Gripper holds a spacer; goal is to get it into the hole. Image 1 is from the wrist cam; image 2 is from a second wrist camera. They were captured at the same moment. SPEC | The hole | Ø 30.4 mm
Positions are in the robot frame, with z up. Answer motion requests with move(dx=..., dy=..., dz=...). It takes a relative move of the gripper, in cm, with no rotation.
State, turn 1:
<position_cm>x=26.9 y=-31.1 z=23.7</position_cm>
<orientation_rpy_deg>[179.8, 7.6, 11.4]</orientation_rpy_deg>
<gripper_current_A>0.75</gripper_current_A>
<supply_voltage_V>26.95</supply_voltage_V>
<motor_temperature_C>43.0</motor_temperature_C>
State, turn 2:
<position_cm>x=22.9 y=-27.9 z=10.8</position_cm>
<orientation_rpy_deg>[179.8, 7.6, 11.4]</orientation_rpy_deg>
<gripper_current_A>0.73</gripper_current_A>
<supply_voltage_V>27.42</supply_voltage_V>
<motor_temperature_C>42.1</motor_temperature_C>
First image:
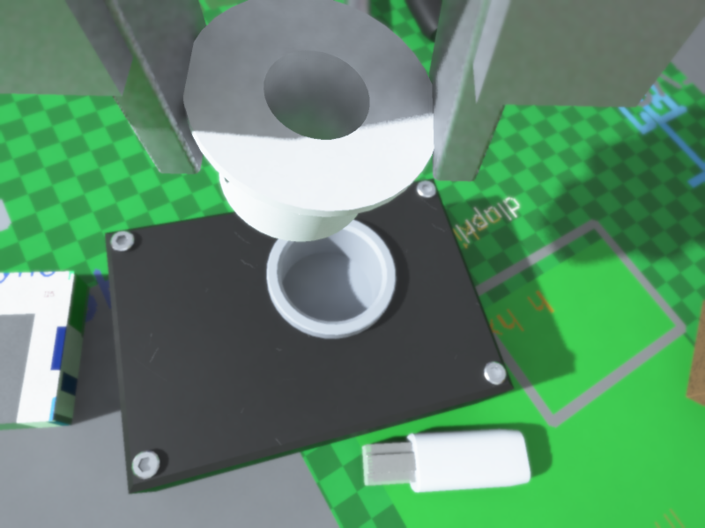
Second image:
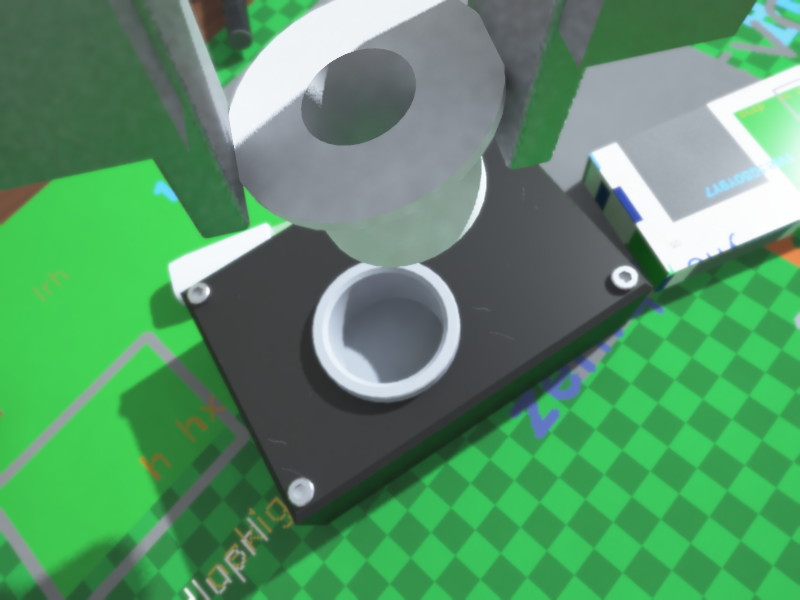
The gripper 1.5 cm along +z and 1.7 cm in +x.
move(dx=1.7, dy=0.0, dz=1.5)
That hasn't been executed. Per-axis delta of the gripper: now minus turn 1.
x=-4.0 y=3.2 z=-12.9
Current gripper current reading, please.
0.73 A
